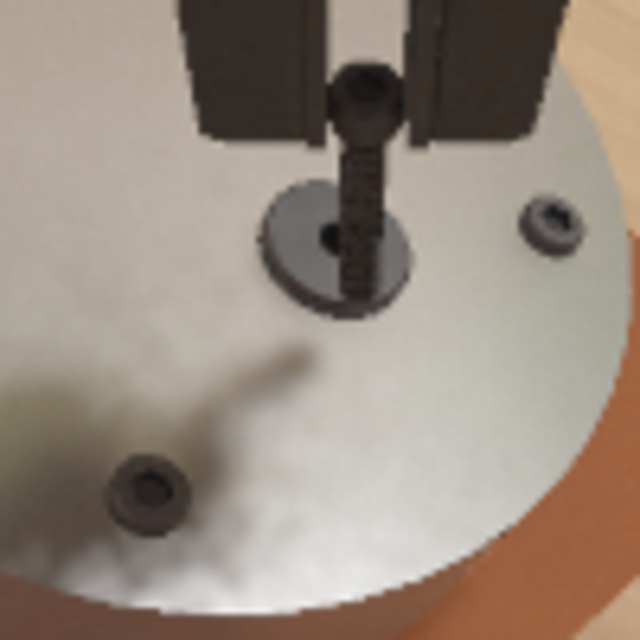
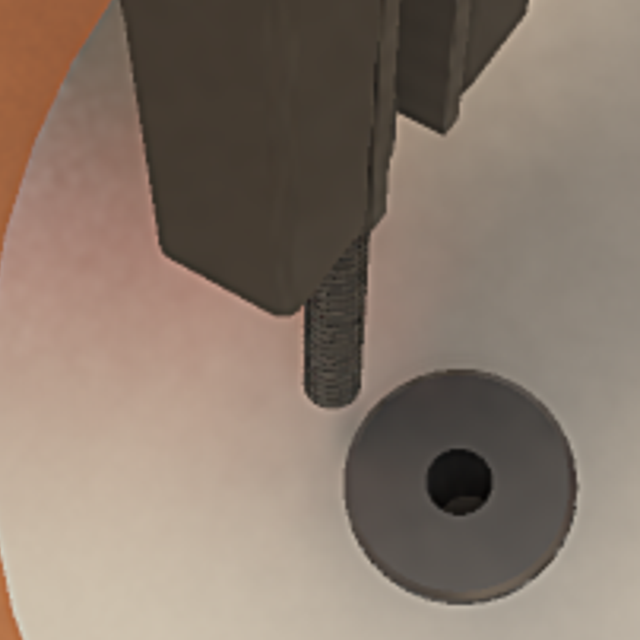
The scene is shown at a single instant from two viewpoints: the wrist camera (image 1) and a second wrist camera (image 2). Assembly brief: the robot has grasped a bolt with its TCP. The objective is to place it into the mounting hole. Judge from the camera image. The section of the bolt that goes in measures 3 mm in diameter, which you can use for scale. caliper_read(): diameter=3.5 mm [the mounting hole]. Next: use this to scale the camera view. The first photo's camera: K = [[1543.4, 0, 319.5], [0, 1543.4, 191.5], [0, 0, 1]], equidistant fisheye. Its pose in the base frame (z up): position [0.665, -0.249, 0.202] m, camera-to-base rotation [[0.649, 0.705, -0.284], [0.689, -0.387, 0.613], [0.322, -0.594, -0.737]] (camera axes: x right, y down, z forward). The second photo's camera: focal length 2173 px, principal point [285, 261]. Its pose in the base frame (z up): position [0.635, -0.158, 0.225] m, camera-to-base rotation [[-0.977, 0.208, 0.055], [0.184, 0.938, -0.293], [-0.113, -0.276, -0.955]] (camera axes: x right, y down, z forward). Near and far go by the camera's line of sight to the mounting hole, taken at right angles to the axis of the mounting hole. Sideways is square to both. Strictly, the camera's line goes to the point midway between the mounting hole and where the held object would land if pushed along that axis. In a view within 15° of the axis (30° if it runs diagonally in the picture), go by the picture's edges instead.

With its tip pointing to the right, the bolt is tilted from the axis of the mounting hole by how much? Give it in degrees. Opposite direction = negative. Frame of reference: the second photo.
-6.2
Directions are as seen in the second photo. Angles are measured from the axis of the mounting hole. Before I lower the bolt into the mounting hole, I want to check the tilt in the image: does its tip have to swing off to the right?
Yes
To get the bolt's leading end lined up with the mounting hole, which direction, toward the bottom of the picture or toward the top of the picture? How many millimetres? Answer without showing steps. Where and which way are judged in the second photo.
4.2 mm down
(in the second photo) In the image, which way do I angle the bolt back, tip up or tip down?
Tip up
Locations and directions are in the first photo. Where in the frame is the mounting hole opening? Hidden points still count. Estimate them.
[340, 240]
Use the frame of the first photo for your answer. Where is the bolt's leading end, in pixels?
[358, 288]
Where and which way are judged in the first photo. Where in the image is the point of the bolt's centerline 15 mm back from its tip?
[363, 165]
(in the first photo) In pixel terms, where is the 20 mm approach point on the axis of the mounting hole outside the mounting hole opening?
[440, 67]
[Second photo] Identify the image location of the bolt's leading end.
[332, 385]
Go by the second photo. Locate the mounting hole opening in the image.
[459, 481]
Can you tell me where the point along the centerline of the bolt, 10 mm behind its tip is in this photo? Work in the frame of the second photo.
[336, 273]
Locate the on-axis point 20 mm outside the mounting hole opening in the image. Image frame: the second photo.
[442, 397]
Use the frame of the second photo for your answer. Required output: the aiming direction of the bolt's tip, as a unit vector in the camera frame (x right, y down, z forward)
[0.00, 0.56, 0.83]
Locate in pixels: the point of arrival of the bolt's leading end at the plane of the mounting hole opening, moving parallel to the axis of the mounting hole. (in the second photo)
[339, 404]
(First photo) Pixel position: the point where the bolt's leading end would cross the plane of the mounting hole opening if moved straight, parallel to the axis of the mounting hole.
[338, 321]
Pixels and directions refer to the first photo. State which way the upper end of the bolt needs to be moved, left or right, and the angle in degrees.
Right, 14.9 degrees
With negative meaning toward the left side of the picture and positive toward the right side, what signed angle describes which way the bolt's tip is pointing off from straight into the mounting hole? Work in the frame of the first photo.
+14.9°
